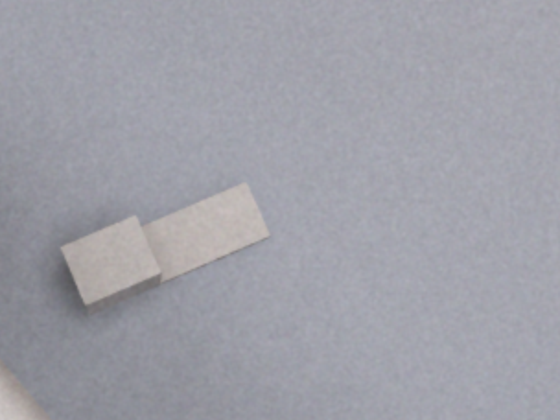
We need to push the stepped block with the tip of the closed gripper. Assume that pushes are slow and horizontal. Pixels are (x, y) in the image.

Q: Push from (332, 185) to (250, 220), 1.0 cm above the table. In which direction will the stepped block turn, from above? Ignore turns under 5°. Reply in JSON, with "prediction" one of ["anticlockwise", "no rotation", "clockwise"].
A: {"prediction": "no rotation"}
